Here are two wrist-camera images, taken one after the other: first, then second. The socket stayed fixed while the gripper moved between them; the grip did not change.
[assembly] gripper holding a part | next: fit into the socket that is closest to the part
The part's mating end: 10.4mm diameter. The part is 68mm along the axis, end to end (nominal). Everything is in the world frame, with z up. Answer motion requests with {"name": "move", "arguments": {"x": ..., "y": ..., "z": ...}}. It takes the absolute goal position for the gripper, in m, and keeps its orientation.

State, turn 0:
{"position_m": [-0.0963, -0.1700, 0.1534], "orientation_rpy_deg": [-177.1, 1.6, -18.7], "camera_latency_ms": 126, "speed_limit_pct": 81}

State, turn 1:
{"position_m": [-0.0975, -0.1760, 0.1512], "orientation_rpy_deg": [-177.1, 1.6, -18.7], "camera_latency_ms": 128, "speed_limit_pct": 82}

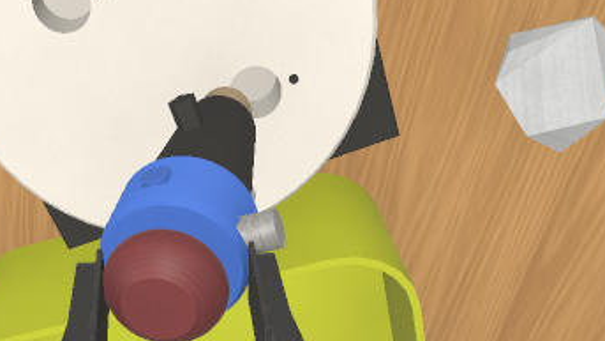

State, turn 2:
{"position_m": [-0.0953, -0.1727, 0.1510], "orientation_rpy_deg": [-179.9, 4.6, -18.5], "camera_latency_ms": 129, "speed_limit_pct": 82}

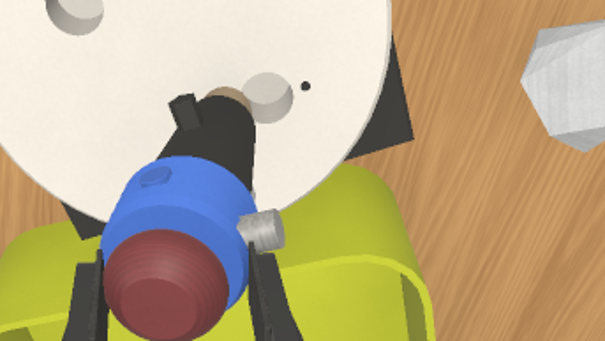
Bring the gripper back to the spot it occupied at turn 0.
{"name": "move", "arguments": {"x": -0.0963, "y": -0.1700, "z": 0.1534}}
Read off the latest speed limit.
82%
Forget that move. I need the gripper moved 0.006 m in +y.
{"name": "move", "arguments": {"x": -0.0953, "y": -0.1667, "z": 0.1510}}
